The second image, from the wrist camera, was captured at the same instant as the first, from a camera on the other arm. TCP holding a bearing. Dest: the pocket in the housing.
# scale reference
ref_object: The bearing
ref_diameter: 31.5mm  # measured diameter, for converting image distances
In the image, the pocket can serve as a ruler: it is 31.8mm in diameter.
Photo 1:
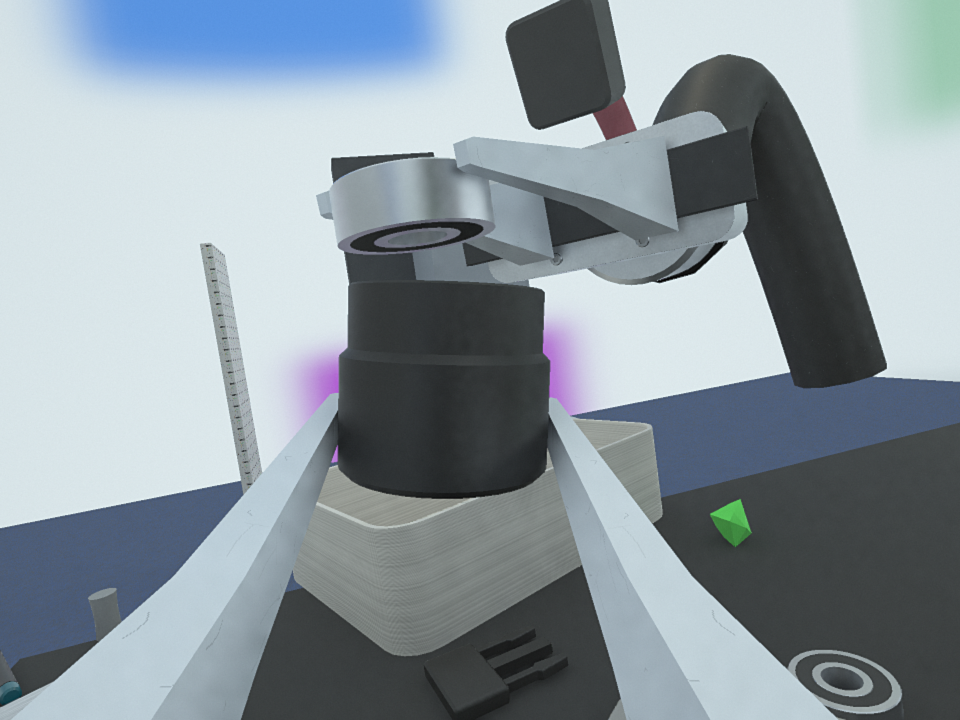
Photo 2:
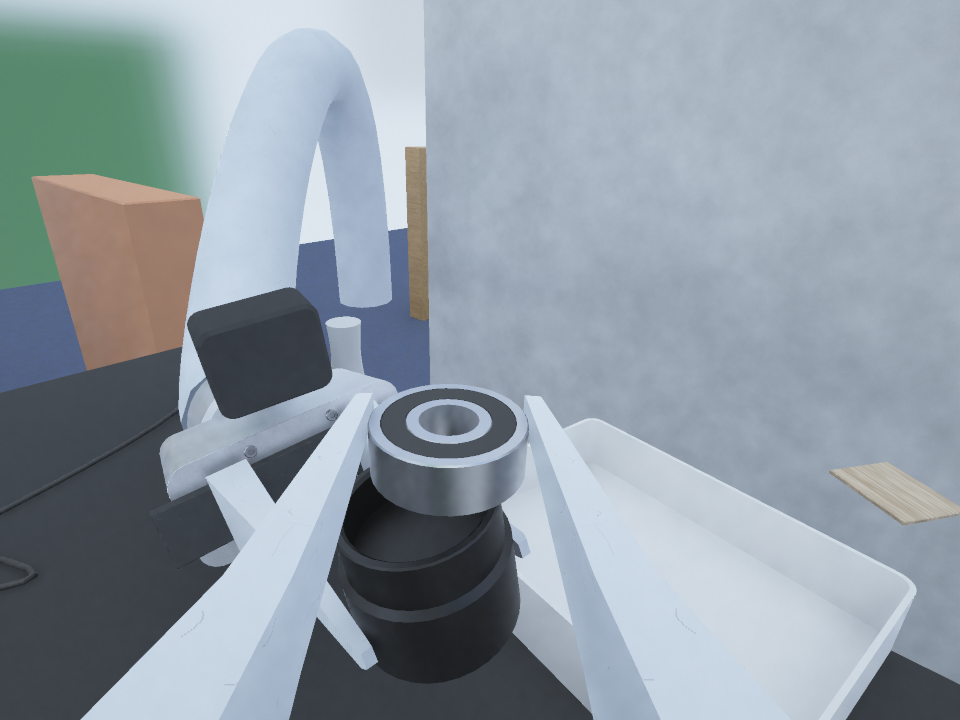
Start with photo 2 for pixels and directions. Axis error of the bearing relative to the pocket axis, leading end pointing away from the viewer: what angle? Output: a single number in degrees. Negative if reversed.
-2
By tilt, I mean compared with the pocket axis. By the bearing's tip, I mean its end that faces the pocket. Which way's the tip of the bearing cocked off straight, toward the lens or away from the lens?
Toward
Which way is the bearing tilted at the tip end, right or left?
Left
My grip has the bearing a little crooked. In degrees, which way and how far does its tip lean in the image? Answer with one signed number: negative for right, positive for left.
10°
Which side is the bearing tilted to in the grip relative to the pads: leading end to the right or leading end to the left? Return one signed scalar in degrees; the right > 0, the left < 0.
0
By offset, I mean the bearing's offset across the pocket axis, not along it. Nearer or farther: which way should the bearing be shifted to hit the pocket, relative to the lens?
Farther
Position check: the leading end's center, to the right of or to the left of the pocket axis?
right
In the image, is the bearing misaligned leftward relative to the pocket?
No
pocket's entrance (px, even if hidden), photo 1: [447, 288]
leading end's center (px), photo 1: [417, 238]
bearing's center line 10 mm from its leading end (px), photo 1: [410, 188]
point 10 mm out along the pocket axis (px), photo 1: [449, 234]
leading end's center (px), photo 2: [448, 464]
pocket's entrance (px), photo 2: [415, 500]
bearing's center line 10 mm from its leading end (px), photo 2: [448, 422]
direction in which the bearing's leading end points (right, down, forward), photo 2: [-0.03, 0.91, 0.41]
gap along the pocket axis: 10.1 mm
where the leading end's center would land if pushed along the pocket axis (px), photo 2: [455, 501]
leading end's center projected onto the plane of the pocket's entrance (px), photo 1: [416, 289]
